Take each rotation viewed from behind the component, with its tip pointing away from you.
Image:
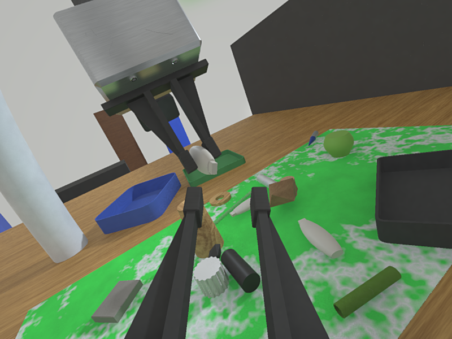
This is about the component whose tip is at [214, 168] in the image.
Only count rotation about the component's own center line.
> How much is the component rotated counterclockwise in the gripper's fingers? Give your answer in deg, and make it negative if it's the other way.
+28
